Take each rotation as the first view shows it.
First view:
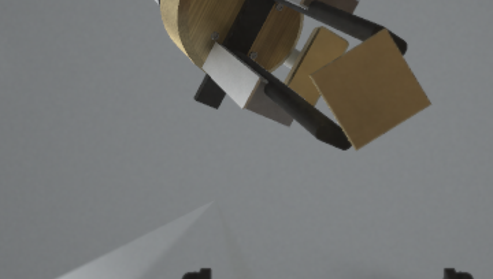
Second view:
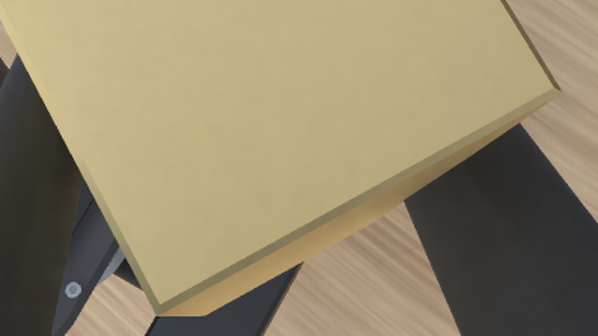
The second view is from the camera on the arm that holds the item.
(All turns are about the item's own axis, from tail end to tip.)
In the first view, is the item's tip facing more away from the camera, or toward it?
toward
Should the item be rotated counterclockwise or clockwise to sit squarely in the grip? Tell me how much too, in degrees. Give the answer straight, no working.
counterclockwise, 29°
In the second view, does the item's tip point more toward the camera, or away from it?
away
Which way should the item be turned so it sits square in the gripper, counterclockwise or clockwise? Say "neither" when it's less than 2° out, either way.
counterclockwise
